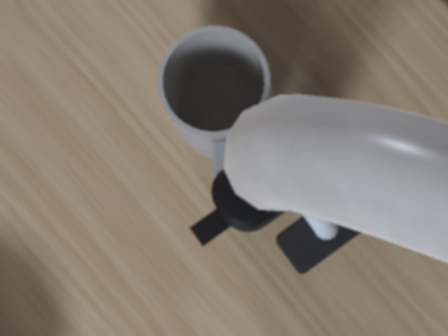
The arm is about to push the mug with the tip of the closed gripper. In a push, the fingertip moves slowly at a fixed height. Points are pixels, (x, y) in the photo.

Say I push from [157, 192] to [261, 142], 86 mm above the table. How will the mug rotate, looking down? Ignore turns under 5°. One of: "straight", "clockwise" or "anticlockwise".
anticlockwise
